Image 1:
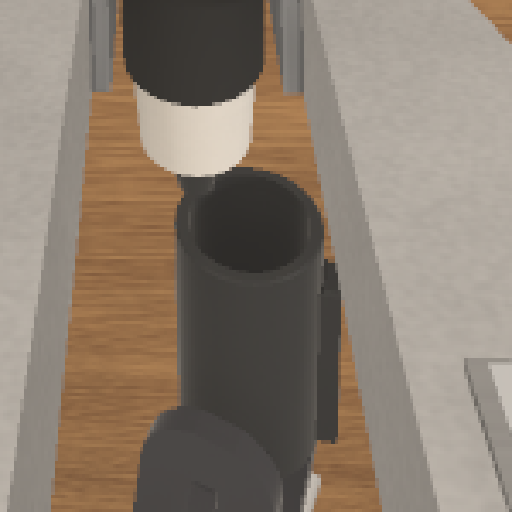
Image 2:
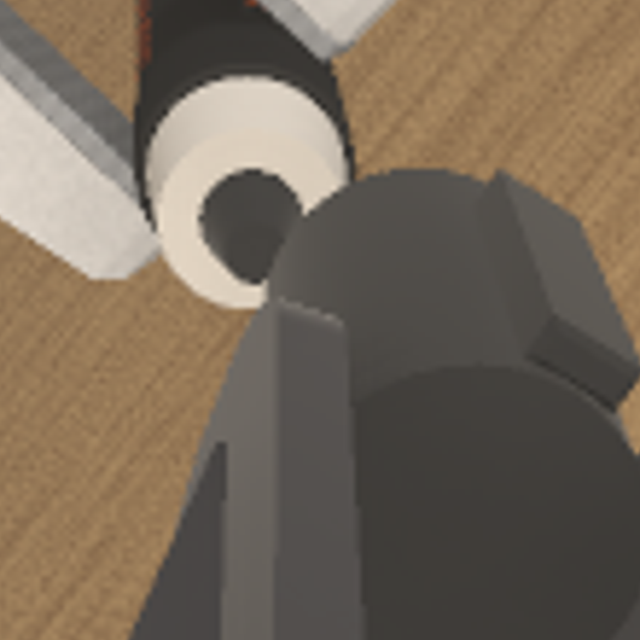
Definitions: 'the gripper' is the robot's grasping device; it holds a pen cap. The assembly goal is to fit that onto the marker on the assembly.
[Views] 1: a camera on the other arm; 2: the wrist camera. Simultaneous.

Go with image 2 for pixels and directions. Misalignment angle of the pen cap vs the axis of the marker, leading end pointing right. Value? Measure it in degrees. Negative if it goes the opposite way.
1

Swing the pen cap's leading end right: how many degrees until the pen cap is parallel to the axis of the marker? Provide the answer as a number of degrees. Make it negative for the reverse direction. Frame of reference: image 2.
-1

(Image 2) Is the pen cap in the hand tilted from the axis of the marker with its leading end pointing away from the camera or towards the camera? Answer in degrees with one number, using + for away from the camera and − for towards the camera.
0

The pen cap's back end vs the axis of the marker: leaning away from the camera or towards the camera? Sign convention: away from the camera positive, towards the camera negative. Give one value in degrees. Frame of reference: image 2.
0

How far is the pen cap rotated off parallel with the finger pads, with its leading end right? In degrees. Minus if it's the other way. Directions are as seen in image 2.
1
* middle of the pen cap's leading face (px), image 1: x=249, y=222
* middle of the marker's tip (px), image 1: x=196, y=182
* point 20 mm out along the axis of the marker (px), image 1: x=199, y=312
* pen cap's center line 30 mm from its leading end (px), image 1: x=248, y=403
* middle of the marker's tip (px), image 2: x=255, y=253
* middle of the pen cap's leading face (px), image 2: x=415, y=312
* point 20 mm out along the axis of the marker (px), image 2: x=268, y=367
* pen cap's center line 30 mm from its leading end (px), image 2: x=463, y=520
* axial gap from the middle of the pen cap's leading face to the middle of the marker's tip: 12.5 mm
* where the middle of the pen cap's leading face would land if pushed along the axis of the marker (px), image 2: x=397, y=245
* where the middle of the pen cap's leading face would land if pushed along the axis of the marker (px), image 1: x=248, y=140
